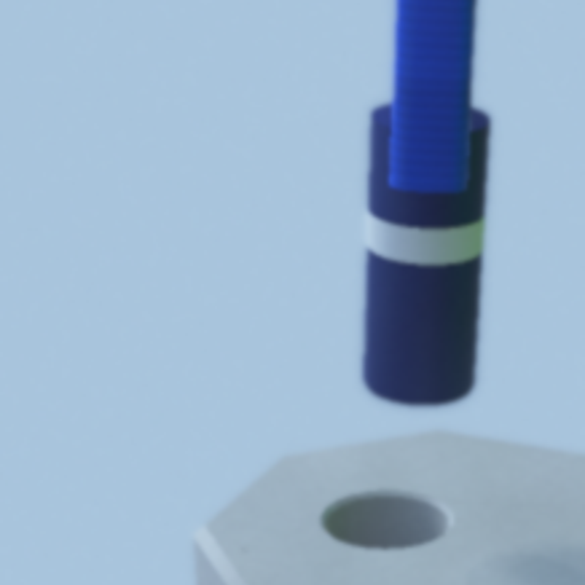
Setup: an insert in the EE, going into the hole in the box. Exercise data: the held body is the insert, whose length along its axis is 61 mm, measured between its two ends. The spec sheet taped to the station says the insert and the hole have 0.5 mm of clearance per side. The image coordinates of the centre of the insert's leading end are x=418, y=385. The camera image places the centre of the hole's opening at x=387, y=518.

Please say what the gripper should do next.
Tilt the insert's back end 3 deg left, pivoting on its leading end. Shift the insert 2.2 mm left. Then guide it straight in.
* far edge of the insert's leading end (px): x=418, y=363
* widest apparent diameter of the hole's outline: 123 px
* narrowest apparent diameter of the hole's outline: 55 px
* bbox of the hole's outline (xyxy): [325, 492, 448, 546]
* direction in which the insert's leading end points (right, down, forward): [-0.04, 0.87, 0.49]
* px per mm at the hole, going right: 14.6
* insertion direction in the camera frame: [0.00, 0.87, 0.49]
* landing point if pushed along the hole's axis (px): x=419, y=518
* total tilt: 3 deg
